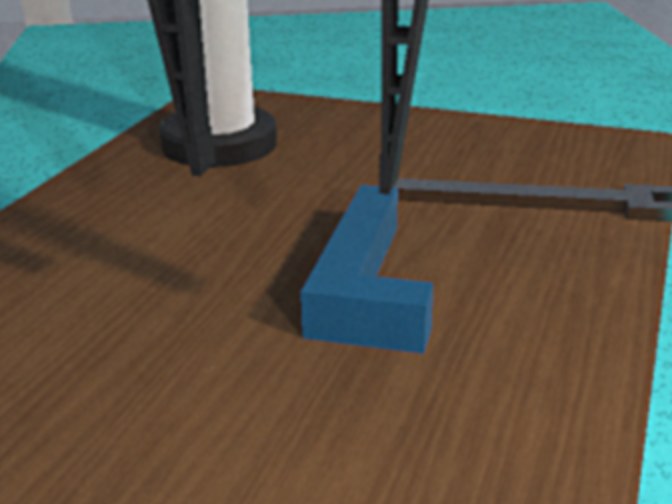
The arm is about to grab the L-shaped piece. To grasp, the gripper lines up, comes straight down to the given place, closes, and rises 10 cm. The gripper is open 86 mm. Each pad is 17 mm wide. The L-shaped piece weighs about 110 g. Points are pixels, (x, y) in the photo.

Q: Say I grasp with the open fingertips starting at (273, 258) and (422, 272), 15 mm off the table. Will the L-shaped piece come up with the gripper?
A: Yes.
